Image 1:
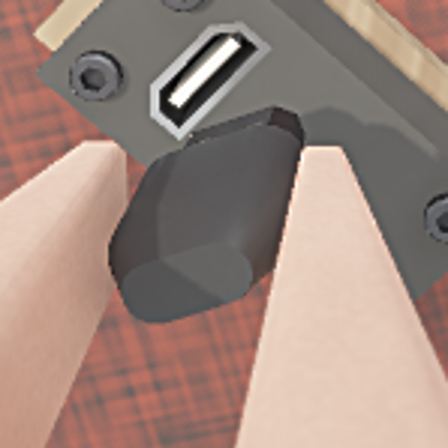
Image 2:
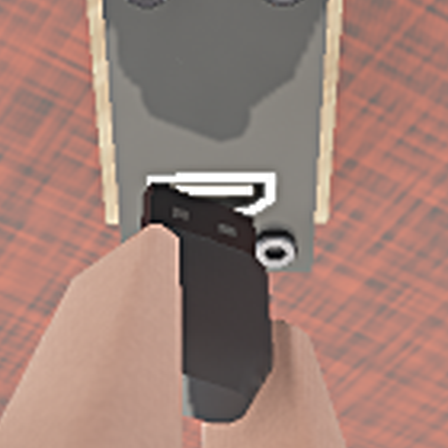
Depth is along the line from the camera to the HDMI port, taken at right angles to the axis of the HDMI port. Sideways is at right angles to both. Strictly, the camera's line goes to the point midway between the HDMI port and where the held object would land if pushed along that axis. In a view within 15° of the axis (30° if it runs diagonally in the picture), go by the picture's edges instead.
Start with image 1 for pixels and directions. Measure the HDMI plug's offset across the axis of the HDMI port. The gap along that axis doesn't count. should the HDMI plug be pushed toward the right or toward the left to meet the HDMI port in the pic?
toward the left
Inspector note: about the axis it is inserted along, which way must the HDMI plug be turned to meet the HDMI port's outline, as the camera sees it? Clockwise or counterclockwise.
counterclockwise
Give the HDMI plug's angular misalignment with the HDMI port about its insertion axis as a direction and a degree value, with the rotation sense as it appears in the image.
clockwise 26.6 deg
